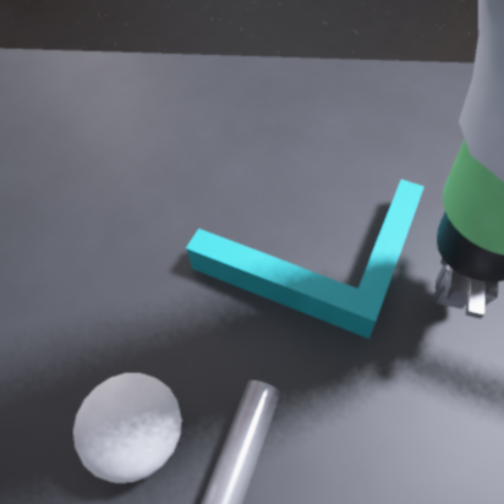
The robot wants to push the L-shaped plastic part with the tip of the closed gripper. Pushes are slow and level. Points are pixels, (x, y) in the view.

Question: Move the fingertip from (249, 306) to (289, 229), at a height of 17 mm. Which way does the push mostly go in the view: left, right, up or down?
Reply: up

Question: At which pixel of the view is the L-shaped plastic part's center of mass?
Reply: (329, 265)

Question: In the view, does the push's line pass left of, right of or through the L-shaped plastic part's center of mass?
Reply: Left of it

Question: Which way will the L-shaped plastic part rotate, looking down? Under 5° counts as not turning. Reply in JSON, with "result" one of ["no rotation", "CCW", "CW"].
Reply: {"result": "CW"}
